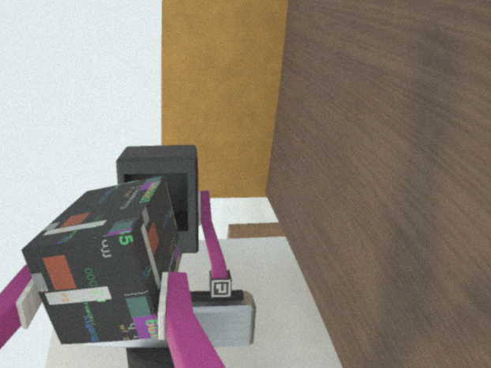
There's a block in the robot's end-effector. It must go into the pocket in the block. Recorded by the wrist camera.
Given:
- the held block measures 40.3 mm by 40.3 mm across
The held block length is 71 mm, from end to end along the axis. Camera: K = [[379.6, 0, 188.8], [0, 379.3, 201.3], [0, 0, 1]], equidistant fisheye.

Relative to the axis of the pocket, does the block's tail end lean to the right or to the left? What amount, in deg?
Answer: 5.5° left

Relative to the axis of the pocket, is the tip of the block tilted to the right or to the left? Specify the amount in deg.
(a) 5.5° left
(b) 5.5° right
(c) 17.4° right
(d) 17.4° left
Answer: b

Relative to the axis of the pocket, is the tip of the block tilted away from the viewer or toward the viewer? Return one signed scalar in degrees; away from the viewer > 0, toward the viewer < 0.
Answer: 0.1

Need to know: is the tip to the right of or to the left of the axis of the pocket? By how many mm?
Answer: 9.6 mm left

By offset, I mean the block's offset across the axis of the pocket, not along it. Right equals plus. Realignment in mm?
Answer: 9.6 mm

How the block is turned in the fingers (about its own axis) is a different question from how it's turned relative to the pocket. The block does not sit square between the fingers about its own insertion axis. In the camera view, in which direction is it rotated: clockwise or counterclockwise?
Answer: Counterclockwise

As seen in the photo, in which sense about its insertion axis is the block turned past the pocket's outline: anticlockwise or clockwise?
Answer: anticlockwise

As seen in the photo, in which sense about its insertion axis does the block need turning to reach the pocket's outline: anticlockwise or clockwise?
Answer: clockwise

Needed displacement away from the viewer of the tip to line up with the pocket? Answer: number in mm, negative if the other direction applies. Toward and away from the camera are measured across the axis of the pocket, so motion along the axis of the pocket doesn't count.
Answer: 14.8

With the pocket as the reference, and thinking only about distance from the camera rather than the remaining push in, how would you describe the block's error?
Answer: Closer to the camera than the target
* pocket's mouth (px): (156, 203)
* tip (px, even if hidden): (135, 220)
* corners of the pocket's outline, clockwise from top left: (123, 174), (187, 172), (188, 231), (128, 232)
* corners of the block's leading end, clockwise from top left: (89, 191), (162, 177), (180, 249), (110, 259)
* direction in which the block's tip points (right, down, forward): [0.08, -0.31, 0.95]
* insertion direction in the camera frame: [-0.01, -0.34, 0.94]
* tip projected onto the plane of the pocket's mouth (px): (148, 180)
